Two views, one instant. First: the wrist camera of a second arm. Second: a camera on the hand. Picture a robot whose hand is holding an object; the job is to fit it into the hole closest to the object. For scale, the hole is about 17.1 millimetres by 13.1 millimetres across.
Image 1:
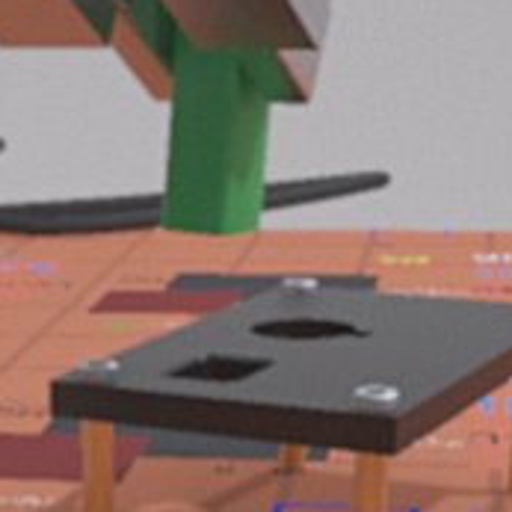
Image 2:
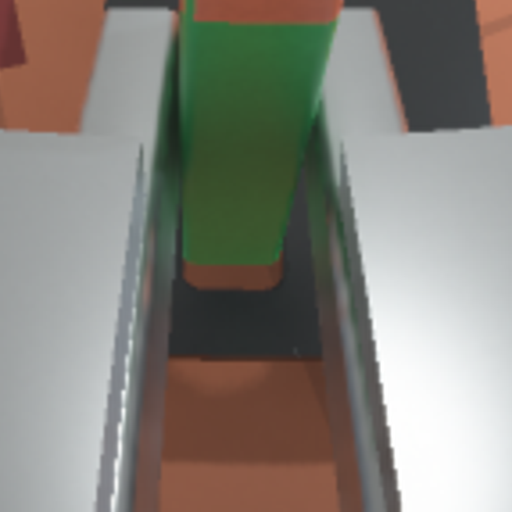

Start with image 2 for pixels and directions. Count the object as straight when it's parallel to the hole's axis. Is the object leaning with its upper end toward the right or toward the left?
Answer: Its upper end is leaning toward the right.
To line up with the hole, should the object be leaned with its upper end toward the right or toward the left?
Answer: Its upper end should be leaned toward the left.
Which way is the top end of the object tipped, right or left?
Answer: It's tipped right.
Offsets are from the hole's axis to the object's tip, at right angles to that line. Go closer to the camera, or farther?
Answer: Farther.
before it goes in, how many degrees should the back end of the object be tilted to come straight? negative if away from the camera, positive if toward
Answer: +4°
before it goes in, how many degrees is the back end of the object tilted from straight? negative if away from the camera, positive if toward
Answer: -4°
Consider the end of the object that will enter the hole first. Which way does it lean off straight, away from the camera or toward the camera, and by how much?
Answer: Toward the camera, 4°
